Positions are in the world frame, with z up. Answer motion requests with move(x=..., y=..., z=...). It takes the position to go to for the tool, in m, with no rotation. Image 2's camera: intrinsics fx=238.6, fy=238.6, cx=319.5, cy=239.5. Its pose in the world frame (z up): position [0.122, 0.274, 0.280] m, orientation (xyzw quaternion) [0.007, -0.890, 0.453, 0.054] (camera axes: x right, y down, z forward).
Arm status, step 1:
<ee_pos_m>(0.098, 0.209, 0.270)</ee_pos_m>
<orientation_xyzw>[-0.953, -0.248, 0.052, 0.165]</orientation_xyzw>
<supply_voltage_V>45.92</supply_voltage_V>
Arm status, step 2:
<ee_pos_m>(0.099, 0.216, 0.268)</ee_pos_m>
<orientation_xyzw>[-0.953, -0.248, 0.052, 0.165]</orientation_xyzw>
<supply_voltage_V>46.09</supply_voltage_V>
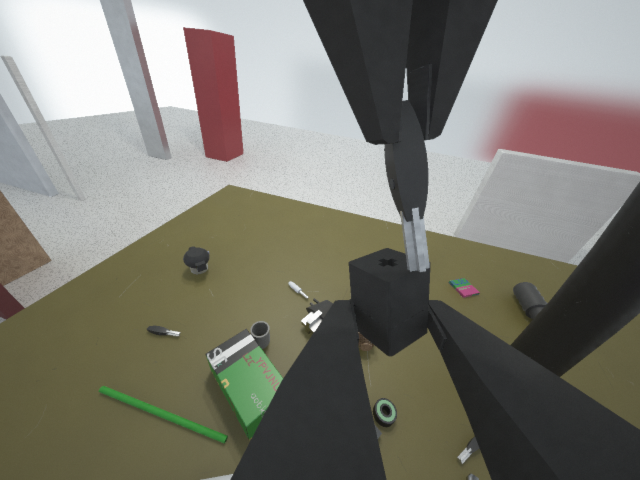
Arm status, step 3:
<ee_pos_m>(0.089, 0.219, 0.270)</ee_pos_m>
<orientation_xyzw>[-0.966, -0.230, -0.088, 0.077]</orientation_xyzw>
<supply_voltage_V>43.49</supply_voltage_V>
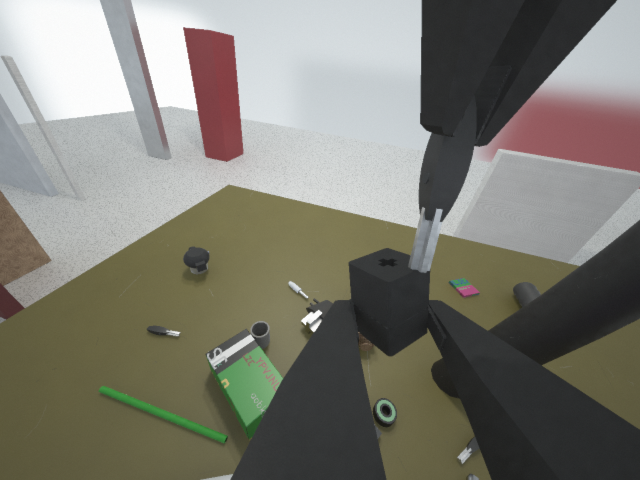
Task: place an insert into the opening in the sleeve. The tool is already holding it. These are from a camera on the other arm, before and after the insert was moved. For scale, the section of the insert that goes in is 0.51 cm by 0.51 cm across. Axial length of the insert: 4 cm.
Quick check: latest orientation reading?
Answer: [-0.966, -0.230, -0.088, 0.077]

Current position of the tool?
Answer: (0.089, 0.219, 0.270)

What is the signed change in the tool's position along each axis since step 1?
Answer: (-0.009, 0.010, 0.000)
